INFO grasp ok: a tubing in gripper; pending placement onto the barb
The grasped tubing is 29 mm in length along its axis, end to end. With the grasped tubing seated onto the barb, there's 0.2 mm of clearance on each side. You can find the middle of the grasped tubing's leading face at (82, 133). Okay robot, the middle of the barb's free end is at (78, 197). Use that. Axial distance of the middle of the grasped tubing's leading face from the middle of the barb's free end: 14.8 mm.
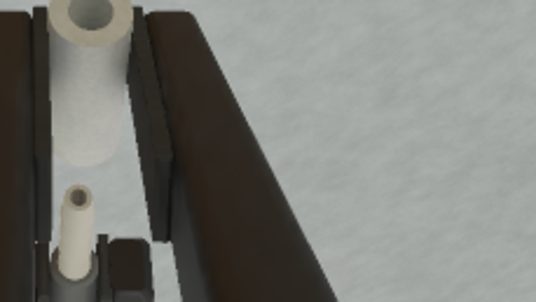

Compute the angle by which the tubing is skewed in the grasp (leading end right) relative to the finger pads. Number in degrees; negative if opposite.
0
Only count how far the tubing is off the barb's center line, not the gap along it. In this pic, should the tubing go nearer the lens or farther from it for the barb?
Nearer
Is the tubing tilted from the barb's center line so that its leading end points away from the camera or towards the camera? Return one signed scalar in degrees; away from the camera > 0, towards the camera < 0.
0
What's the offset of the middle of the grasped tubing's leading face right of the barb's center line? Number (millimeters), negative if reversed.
0.0
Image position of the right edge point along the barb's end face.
(92, 198)
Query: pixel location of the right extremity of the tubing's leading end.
(119, 136)
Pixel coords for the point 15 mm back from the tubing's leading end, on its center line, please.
(86, 74)
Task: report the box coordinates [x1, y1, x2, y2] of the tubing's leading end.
[45, 100, 119, 167]
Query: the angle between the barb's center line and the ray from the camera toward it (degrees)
27
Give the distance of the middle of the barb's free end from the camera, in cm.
17.8 cm
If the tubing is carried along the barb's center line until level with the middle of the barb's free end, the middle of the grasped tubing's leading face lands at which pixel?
(79, 184)
